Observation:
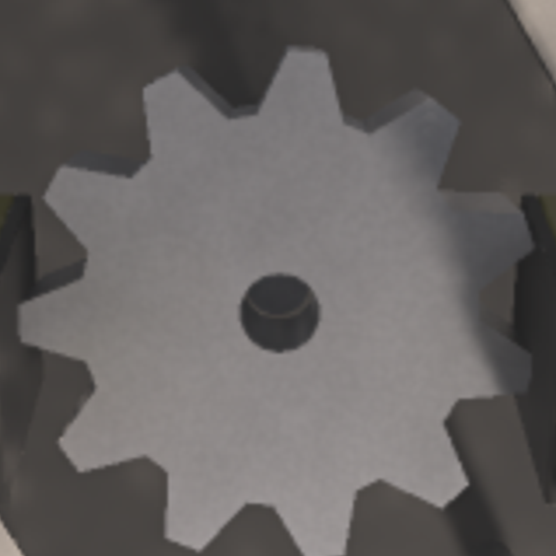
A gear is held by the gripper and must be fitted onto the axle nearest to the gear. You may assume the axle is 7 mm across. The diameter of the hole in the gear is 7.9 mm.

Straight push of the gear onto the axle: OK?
Yes. It's lined up and straight, so slide it straight on.
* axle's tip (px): (277, 283)
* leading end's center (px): (279, 283)
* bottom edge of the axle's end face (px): (277, 314)
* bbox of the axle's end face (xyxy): [245, 252, 309, 314]
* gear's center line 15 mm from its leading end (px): (279, 311)
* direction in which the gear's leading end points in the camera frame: [0.00, -0.14, 0.99]
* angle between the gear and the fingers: 15°

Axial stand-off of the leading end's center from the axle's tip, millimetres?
Can't tell exactly when looking along the axis: about 0 to 14 mm. A side view would help.
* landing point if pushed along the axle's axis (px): (279, 280)
